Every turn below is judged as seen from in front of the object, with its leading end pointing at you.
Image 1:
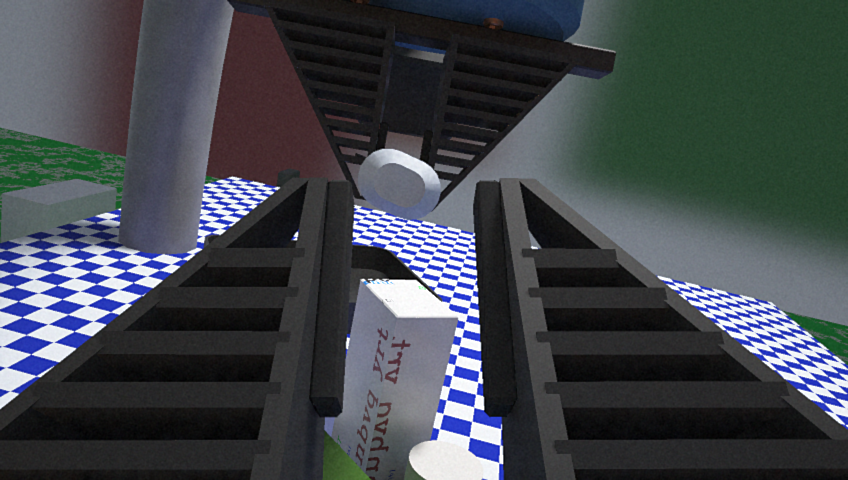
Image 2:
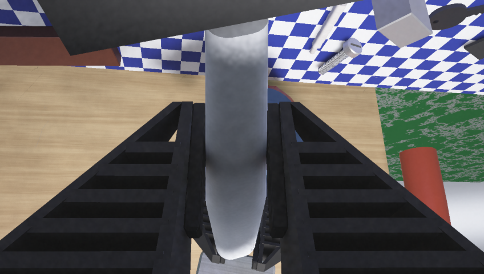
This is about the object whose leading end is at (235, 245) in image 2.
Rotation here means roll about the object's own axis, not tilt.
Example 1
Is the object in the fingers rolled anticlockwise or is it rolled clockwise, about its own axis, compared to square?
clockwise
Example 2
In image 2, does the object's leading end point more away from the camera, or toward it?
away
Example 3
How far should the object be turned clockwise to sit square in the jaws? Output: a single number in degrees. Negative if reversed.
-15.0
